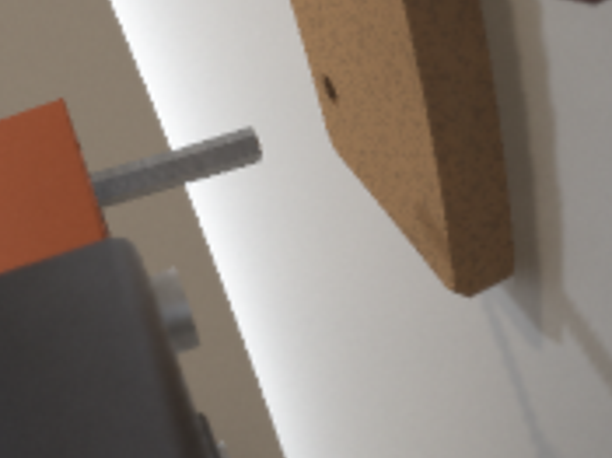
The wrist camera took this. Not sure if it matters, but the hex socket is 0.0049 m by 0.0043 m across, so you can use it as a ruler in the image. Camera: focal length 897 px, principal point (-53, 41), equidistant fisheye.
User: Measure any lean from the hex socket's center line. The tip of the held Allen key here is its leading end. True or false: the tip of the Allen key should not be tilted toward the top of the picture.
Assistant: False

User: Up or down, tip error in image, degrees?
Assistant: Down 6.4°

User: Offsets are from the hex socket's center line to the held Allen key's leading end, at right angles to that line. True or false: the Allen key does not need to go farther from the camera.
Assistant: False

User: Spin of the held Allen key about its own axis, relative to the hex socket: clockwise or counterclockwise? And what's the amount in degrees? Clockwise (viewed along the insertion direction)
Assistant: Can't tell exactly from this view: probably between 32.0° clockwise and 13.0° counterclockwise. I'd look again from closer, or from another side.
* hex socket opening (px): (330, 89)
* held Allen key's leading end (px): (257, 143)
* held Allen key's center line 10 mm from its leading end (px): (178, 167)
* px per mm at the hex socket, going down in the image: 8.0
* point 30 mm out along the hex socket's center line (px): (110, 184)
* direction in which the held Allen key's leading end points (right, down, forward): [0.95, -0.28, -0.13]
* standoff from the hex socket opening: 0.0117 m
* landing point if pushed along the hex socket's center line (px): (343, 104)
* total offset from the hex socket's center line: 0.0039 m
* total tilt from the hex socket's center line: 6.6°
